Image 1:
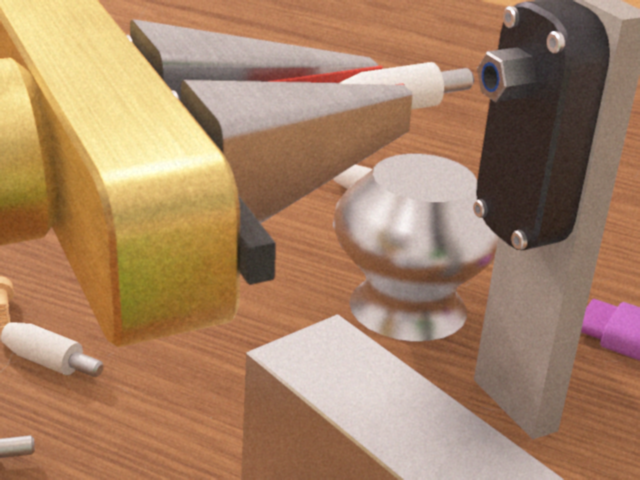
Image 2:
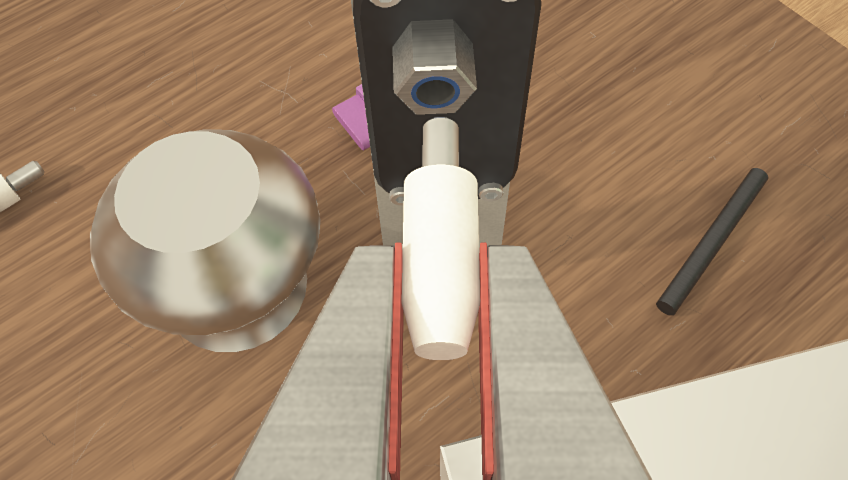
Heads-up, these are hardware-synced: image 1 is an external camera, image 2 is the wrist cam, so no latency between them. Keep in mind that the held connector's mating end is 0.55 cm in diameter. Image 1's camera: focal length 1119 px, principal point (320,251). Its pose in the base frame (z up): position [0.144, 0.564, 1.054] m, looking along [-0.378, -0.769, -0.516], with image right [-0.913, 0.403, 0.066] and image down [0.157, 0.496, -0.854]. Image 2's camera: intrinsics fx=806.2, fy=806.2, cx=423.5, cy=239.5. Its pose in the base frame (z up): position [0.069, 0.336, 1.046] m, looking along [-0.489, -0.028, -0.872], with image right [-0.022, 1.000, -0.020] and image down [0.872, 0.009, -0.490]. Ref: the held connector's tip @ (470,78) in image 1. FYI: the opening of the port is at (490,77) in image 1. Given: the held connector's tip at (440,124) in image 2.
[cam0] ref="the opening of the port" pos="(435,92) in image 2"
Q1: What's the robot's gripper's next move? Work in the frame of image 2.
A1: Tilt the held connector's tail end 3 degrees right, pivoting on its leading end. Move the held connector 0.7 mm away from the camera. Then push it straight in.
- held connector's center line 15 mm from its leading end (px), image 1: (419,86)
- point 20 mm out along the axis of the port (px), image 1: (425,86)
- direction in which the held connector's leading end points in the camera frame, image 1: [0.91, -0.19, 0.37]
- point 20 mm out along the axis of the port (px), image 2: (442,198)
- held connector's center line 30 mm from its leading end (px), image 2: (440,301)
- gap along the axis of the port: 6.9 mm
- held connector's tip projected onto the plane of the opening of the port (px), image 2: (438,89)
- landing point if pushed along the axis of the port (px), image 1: (491,75)
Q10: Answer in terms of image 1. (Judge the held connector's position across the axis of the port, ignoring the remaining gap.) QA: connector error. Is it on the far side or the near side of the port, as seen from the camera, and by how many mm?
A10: Near side, 0.7 mm
